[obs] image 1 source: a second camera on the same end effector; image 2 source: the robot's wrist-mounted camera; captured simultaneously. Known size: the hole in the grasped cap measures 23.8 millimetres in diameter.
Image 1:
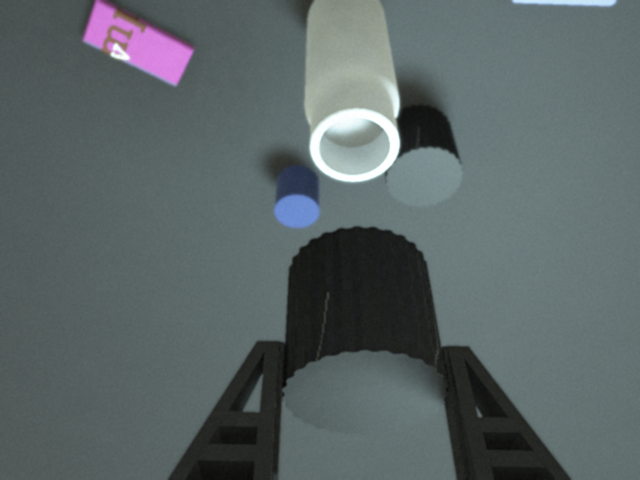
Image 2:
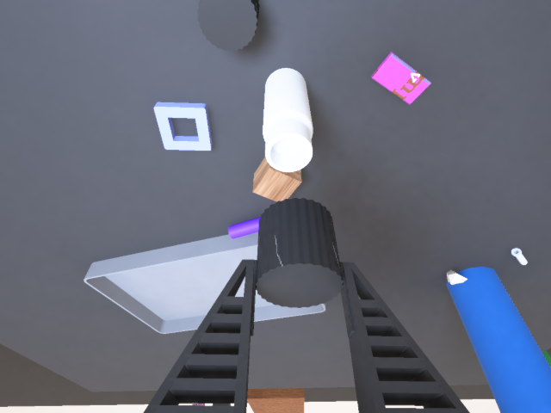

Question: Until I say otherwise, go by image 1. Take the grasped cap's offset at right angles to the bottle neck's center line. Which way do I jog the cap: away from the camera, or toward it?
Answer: away
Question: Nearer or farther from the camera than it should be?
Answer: nearer
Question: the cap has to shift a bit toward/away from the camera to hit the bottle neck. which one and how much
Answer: away, 0.9 mm
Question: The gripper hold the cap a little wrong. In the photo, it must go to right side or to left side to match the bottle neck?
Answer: Right side
